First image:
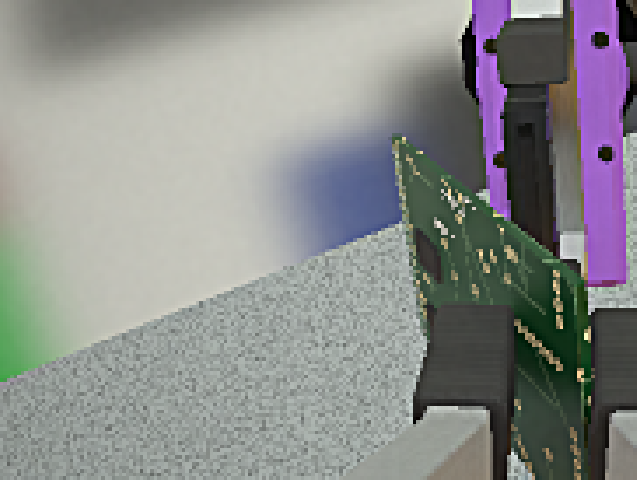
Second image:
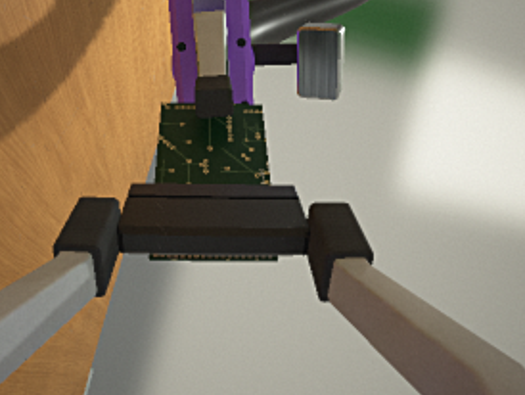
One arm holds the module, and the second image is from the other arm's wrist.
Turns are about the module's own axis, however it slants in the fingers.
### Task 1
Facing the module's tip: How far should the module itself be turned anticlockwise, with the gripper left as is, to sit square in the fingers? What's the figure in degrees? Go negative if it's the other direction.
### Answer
7

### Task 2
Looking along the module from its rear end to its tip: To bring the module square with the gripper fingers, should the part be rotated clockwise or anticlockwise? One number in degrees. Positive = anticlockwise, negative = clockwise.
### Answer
-7
